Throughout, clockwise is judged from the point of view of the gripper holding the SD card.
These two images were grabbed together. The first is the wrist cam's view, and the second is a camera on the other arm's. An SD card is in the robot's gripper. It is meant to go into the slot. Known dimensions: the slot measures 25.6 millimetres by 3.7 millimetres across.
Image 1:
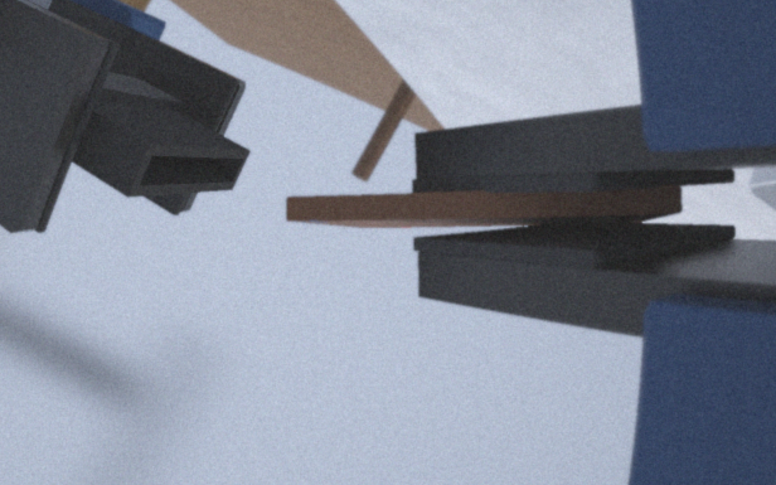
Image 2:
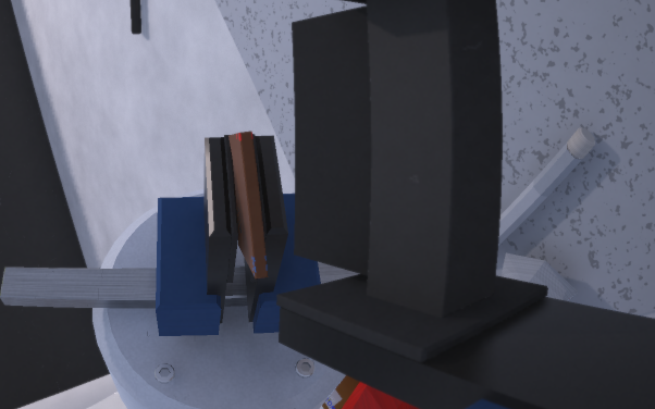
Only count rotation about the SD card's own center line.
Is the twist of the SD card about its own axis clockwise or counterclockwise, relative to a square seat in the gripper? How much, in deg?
Clockwise, 5 degrees
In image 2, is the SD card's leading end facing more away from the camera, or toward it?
Toward
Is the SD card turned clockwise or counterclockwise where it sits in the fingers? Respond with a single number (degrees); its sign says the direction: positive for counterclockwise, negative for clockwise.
-5
